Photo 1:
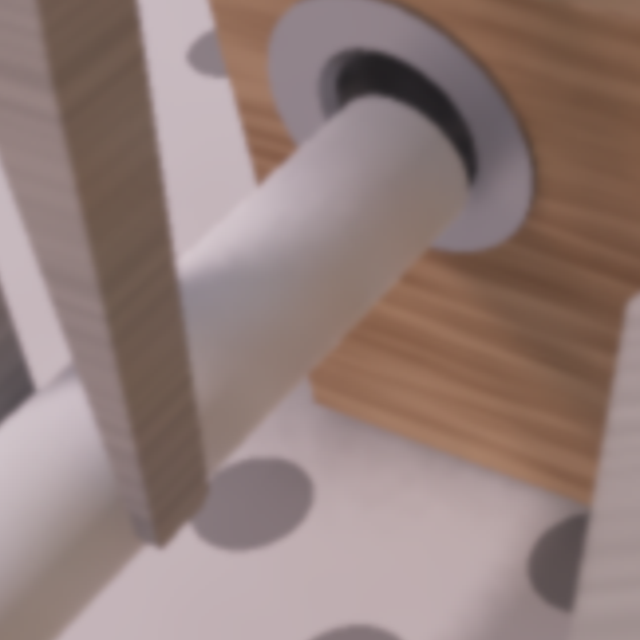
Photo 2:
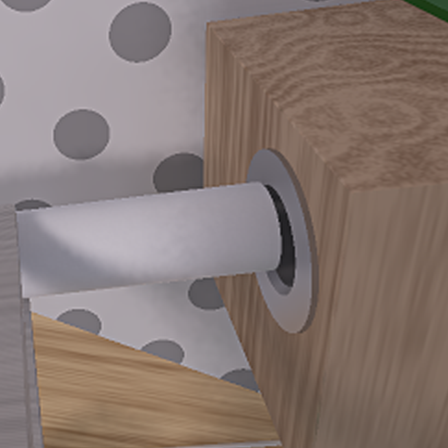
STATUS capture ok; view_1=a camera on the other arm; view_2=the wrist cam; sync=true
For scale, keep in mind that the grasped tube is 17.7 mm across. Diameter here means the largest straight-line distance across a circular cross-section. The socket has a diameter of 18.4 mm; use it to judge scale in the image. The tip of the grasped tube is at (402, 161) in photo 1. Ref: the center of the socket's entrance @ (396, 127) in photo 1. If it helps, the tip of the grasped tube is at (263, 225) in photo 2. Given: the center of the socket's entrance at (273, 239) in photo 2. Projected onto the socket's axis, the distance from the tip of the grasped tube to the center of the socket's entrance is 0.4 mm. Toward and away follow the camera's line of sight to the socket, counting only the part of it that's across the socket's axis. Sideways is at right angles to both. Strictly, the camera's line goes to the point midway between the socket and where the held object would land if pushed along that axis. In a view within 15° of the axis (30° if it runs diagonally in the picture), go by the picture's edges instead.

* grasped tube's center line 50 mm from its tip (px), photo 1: (106, 454)
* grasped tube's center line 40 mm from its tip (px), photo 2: (64, 249)
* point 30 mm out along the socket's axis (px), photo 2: (118, 254)
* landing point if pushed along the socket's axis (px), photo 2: (265, 225)
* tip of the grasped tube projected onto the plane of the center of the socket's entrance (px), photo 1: (403, 159)
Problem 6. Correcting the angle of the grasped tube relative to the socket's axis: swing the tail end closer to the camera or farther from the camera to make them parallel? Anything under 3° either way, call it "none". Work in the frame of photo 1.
none
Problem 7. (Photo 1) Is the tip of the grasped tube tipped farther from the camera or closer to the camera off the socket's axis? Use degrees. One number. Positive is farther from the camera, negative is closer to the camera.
+1.2
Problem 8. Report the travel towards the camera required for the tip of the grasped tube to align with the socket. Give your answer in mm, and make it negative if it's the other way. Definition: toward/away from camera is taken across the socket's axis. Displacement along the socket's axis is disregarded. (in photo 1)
+3.5
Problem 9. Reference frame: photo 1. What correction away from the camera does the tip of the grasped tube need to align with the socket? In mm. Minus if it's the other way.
-3.5
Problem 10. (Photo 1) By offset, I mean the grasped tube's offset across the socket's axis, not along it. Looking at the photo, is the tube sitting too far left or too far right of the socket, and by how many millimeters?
Too far right, 3.1 mm
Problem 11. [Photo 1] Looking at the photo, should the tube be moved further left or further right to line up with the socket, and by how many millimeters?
Further left, 3.1 mm
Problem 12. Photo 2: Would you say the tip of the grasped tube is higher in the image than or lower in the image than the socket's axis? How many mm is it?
higher, 2.8 mm
